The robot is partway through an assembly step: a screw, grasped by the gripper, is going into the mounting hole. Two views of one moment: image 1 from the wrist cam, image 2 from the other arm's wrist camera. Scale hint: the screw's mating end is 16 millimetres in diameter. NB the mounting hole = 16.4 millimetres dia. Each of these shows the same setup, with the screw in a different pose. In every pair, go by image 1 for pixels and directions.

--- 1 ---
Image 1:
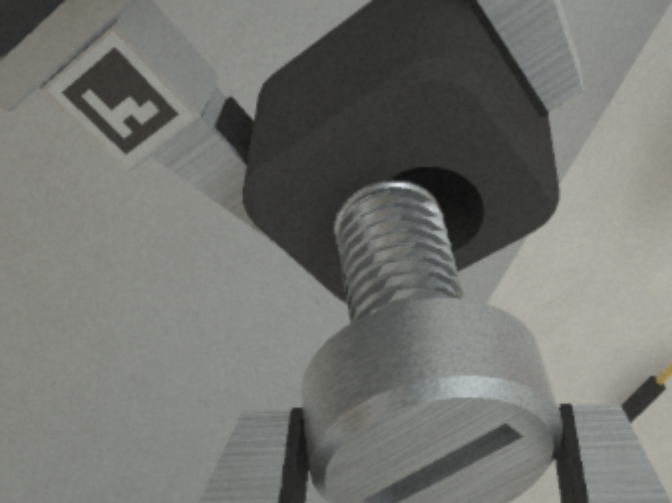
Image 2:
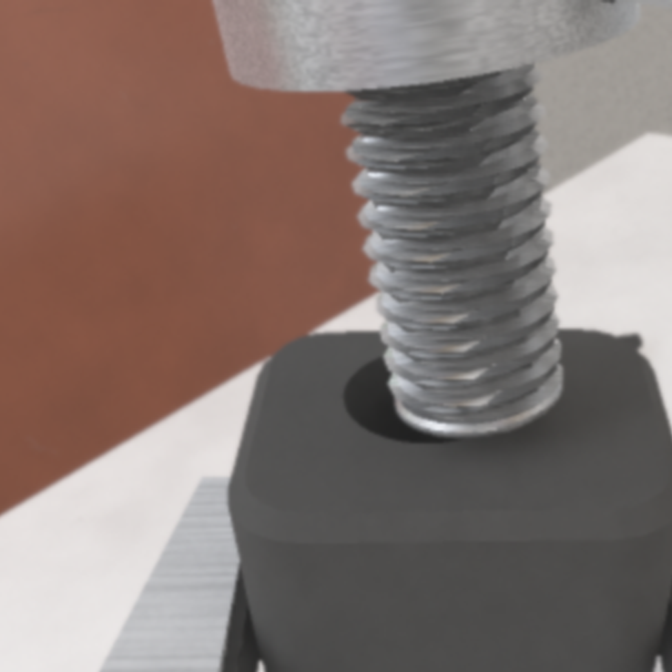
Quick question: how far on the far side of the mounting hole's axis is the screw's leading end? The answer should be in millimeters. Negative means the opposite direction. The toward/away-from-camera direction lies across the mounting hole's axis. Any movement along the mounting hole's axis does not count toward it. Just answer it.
0.2

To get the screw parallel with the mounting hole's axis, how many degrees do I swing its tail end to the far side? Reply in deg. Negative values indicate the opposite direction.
-1

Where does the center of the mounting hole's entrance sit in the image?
(427, 214)

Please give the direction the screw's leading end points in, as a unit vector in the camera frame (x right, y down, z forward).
[-0.17, -0.82, 0.54]

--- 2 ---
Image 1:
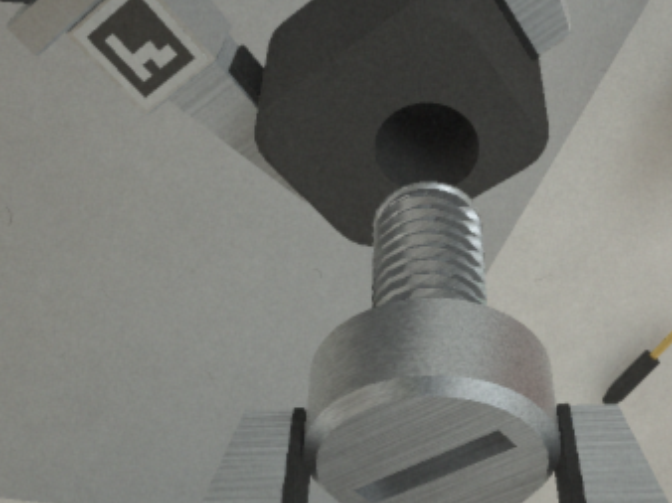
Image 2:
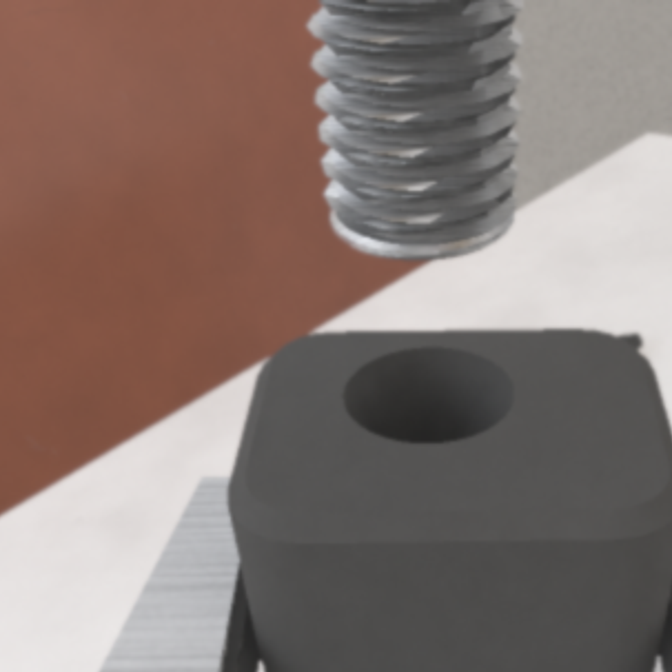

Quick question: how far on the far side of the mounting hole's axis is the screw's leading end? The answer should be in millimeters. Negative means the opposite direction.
0.0

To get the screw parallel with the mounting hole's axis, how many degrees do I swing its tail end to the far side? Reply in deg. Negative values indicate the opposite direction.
0

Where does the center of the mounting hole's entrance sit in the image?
(426, 149)

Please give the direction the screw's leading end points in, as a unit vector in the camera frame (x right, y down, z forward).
[-0.01, -0.82, 0.57]

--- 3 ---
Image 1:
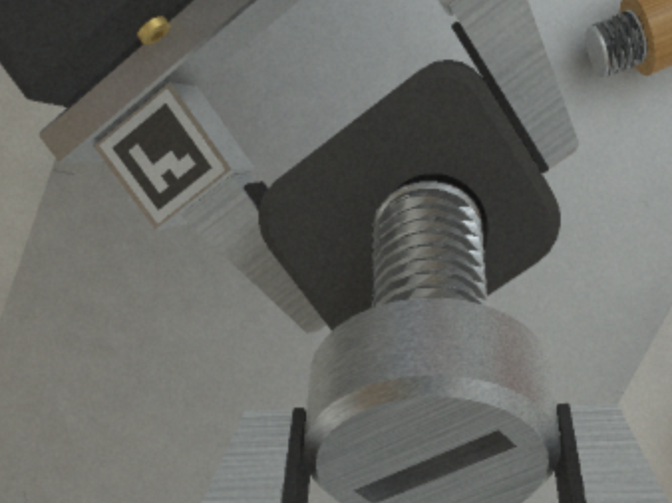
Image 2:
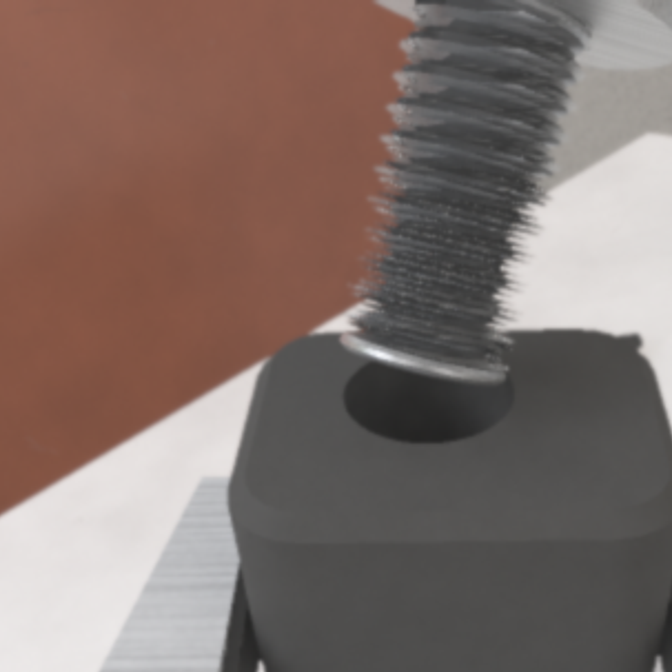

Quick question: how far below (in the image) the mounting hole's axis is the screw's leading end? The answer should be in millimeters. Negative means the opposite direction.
-1.8

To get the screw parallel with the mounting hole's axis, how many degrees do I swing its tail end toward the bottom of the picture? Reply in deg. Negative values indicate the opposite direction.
-30

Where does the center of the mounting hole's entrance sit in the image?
(433, 230)

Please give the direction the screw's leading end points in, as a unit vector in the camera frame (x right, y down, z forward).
[-0.01, -0.82, 0.57]

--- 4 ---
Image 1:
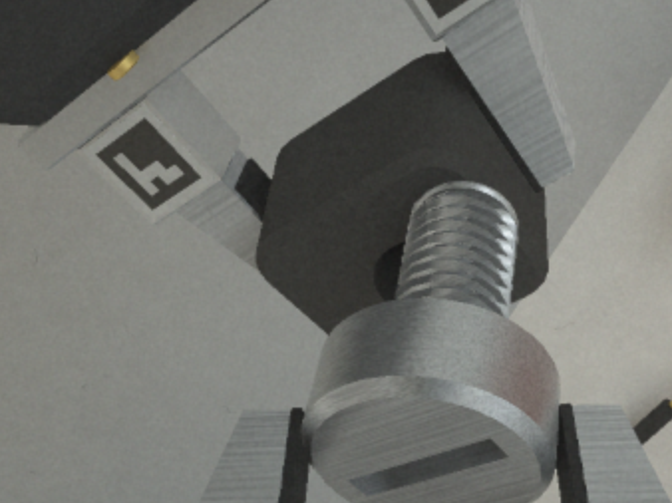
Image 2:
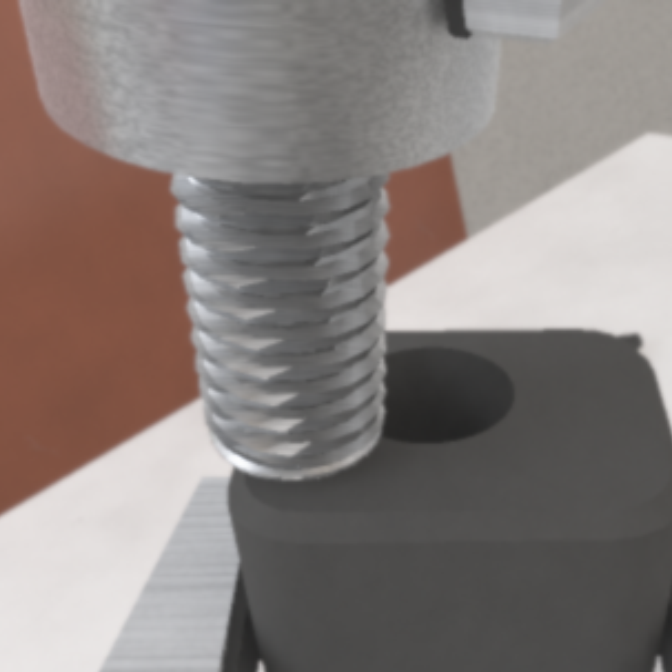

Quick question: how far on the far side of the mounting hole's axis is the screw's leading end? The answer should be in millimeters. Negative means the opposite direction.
-12.4

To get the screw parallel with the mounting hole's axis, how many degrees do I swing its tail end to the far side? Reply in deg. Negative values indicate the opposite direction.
0

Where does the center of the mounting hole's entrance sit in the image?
(425, 279)

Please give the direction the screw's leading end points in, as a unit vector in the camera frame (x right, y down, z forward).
[0.13, -0.82, 0.55]
